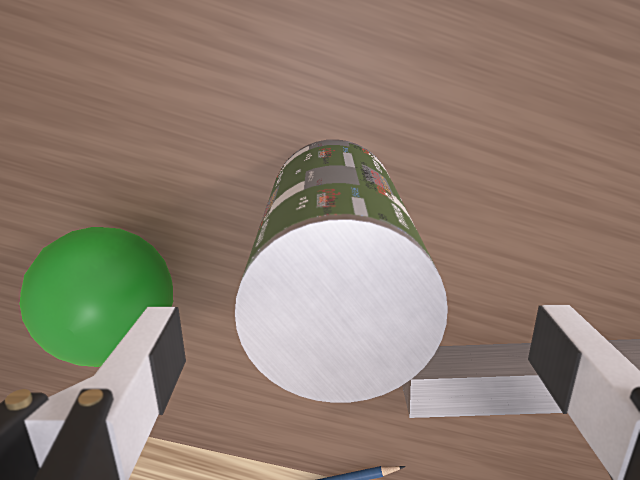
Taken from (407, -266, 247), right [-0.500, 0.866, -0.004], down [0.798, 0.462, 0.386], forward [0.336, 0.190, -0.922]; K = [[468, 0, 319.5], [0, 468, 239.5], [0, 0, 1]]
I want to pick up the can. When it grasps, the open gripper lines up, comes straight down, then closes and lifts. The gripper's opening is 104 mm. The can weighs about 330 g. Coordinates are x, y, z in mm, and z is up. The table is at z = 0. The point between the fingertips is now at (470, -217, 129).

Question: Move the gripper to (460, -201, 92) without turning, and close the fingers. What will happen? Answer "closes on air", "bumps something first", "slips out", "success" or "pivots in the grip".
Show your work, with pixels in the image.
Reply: Open fingertips: (260, 273) and (541, 272)
Their height above the table: 92 mm
Way in: a finger hits the can at (248, 342).
Answer: bumps something first

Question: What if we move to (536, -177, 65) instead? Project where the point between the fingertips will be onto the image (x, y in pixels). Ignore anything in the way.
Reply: (347, 391)

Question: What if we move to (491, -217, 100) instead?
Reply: (322, 329)

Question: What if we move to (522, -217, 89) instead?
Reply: (283, 370)

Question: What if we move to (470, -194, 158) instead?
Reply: (444, 437)

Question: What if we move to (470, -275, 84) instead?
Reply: (213, 195)

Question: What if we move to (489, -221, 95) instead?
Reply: (315, 313)

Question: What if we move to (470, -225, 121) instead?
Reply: (332, 306)

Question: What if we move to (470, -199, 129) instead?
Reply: (407, 358)
